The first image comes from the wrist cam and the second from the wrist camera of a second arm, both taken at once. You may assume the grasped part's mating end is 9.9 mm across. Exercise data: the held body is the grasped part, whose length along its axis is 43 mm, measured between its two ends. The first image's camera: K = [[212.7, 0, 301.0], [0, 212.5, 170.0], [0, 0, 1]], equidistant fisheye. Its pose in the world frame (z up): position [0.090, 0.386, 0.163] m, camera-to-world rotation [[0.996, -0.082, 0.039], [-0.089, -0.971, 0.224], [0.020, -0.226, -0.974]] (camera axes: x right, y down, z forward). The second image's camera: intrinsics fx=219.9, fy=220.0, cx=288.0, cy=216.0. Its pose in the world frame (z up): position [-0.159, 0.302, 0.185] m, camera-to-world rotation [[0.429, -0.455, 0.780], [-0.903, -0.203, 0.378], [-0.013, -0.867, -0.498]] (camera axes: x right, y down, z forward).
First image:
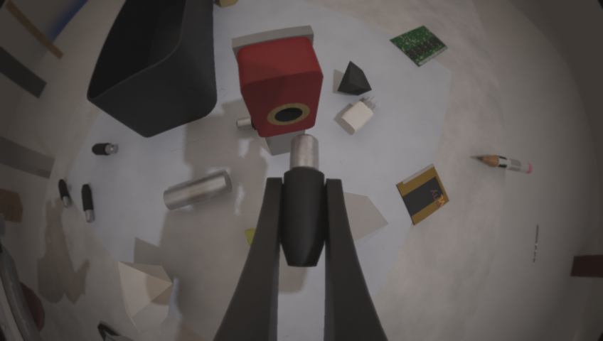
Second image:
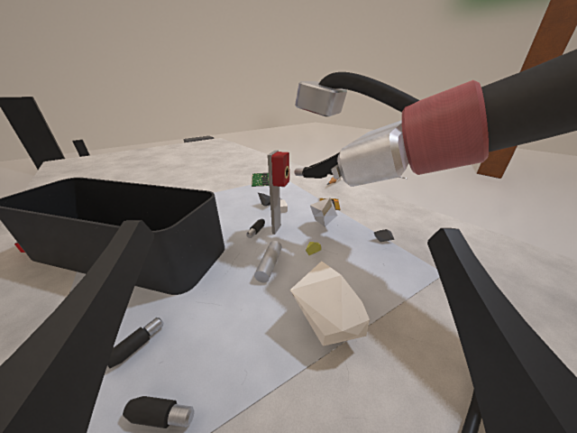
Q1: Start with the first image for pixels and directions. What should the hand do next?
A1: Tilt the grasped part's tail end 13° right and 9° to the far side, pivoting on its tip. Shift the grasped part 3.7 mm left. Then slide it straight in.
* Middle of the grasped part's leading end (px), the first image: [304, 138]
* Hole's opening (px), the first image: [288, 114]
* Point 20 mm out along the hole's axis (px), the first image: [300, 165]
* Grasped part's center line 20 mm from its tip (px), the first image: [303, 193]
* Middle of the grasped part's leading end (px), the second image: [295, 172]
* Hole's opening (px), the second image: [287, 172]
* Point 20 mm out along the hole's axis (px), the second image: [301, 173]
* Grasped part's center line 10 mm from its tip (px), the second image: [302, 172]
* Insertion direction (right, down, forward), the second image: [-0.95, -0.14, 0.28]
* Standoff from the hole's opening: 10.6 mm
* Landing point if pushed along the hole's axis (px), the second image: [287, 171]
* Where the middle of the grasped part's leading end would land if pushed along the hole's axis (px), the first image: [298, 113]
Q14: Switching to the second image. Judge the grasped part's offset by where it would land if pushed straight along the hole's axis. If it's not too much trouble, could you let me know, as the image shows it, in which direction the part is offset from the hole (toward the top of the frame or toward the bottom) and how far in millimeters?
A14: Toward the top of the frame, 1.1 mm
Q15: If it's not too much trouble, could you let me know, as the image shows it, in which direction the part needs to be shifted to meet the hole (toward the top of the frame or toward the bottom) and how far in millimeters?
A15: Toward the bottom of the frame, 1.1 mm
